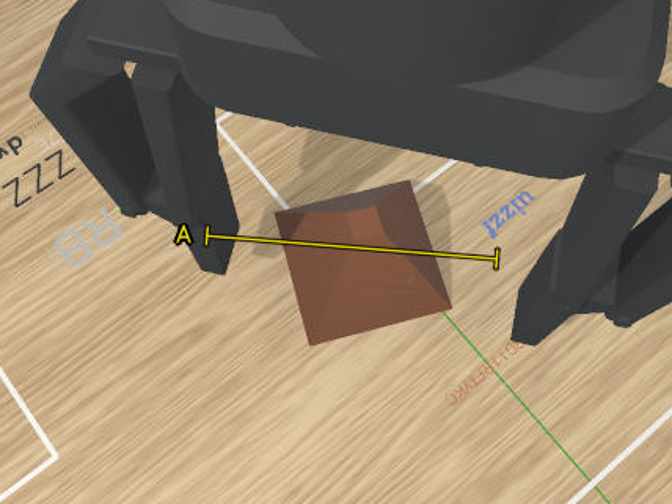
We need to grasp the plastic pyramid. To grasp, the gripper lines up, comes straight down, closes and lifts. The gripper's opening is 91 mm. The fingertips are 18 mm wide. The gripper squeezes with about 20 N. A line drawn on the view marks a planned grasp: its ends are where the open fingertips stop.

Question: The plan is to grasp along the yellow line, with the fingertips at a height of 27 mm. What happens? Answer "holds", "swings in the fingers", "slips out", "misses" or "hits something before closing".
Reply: slips out
